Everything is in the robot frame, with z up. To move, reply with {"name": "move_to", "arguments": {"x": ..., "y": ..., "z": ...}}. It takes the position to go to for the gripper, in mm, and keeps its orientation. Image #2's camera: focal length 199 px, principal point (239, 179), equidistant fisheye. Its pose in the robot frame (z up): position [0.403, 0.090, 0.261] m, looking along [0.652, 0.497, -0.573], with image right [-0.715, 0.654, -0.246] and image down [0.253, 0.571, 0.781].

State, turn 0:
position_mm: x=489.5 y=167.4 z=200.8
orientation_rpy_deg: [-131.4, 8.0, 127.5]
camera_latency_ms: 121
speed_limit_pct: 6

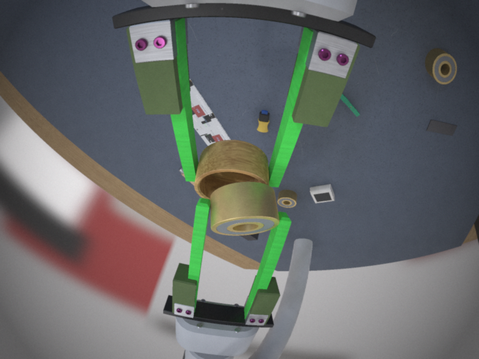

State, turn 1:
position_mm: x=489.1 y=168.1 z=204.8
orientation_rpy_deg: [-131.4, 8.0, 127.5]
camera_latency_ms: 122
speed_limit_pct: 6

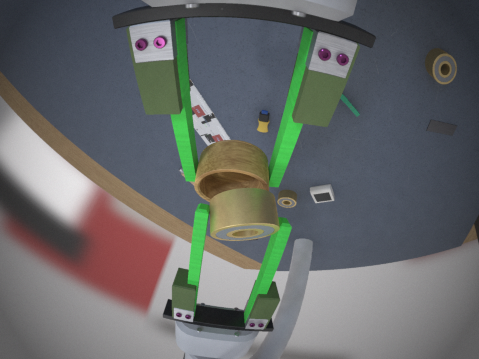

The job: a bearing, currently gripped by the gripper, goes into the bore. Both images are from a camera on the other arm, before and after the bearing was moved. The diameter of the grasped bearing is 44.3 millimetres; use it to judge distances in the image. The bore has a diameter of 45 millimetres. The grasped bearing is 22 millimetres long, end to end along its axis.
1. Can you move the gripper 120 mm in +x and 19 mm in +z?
{"name": "move_to", "arguments": {"x": 609.1, "y": 168.1, "z": 223.8}}
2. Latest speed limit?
6%
